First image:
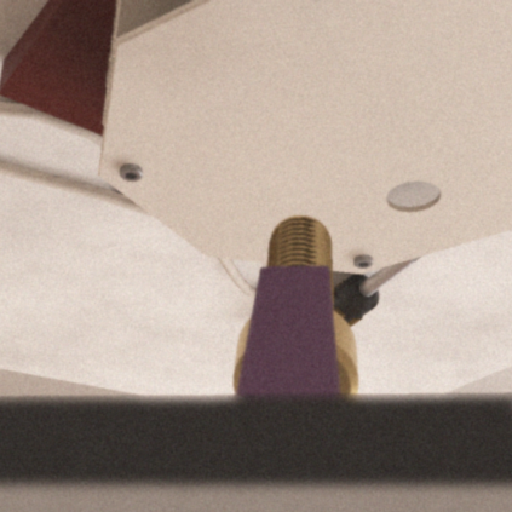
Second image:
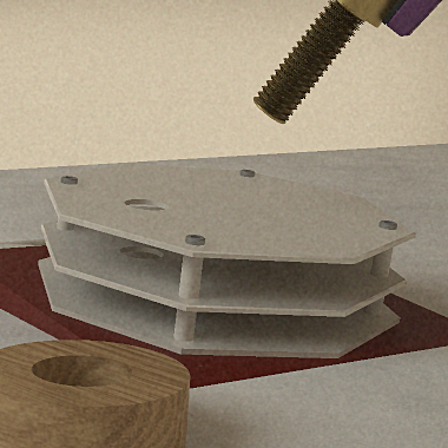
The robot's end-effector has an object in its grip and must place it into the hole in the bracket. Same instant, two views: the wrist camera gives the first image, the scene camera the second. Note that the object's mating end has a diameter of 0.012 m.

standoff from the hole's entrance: 26 mm
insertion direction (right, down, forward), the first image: [-0.01, -0.88, 0.48]
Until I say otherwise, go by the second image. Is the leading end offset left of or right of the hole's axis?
right
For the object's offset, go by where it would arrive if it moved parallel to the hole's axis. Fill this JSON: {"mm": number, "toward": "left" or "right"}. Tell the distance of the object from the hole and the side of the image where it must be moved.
{"mm": 31, "toward": "left"}
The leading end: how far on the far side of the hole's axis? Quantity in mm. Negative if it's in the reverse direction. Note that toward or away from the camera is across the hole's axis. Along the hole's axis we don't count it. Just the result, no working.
19
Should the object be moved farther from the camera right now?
No
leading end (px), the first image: (300, 241)
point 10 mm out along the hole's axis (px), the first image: (417, 234)
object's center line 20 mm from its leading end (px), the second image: (313, 54)
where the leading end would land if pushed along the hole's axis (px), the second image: (256, 201)
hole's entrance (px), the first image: (413, 197)
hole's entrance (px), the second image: (146, 204)
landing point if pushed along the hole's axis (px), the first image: (296, 131)
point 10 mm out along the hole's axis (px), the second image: (150, 168)
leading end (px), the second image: (268, 111)
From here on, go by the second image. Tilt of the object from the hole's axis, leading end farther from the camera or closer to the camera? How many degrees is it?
6° farther
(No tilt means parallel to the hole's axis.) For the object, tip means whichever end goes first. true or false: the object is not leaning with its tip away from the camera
false
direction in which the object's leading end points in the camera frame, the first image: [0.05, -0.52, 0.85]
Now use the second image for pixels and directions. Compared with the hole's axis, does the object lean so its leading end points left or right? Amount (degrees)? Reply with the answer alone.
30° left
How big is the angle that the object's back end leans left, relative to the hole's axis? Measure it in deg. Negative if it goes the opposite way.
-30
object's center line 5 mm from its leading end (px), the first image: (300, 254)
